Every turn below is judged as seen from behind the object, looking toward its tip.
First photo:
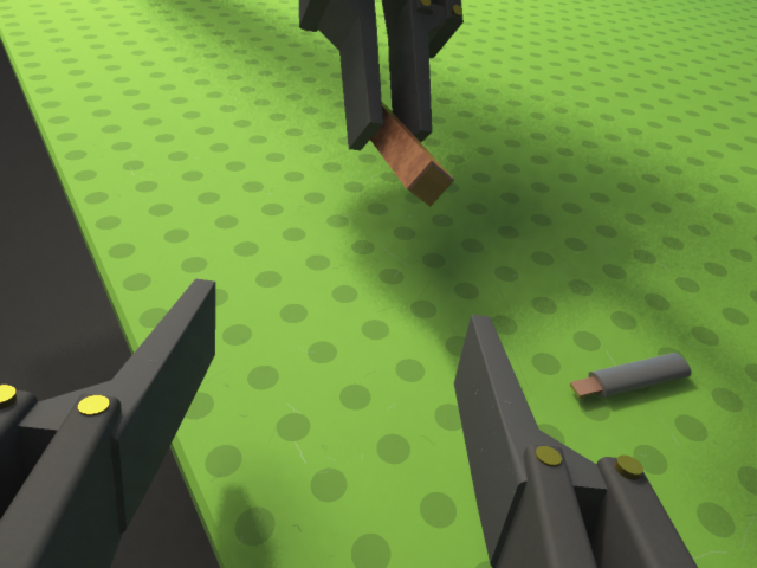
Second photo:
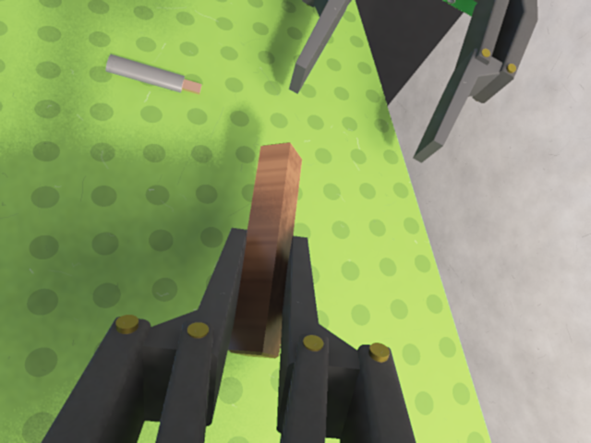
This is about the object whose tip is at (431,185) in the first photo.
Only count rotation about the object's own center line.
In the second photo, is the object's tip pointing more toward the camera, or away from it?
Away

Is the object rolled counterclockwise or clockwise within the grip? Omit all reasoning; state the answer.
Counterclockwise

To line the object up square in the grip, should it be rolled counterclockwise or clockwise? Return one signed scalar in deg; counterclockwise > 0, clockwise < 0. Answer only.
-27.5

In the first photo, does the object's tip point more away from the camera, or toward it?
Toward
